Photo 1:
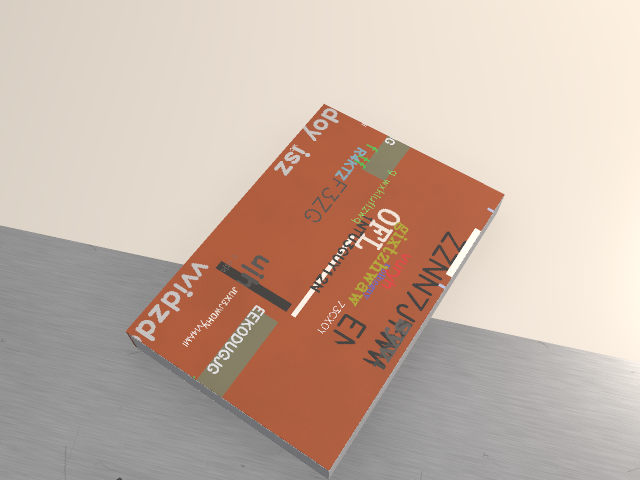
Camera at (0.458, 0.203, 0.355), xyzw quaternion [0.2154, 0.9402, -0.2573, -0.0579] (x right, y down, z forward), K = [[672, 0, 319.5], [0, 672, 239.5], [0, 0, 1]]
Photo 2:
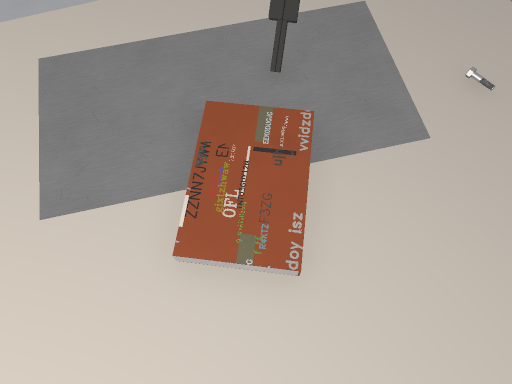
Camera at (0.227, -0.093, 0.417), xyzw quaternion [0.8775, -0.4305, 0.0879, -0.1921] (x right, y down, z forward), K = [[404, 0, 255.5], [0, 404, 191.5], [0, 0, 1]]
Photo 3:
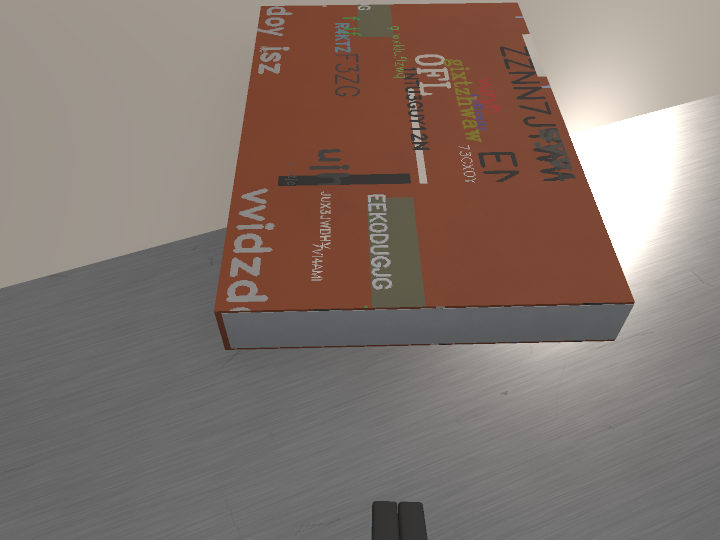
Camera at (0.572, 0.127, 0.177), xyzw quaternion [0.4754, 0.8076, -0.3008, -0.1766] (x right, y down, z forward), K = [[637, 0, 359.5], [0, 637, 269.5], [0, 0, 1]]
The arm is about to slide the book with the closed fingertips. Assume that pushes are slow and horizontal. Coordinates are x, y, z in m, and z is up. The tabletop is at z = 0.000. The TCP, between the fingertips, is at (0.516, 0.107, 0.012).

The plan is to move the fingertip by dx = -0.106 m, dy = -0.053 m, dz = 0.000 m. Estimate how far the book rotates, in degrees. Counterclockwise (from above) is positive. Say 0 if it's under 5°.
0

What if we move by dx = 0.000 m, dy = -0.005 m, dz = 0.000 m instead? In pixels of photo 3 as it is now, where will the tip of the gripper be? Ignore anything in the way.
(380, 509)

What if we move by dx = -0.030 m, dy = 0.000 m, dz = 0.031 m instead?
(457, 366)

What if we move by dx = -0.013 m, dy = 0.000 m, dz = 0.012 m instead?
(422, 455)
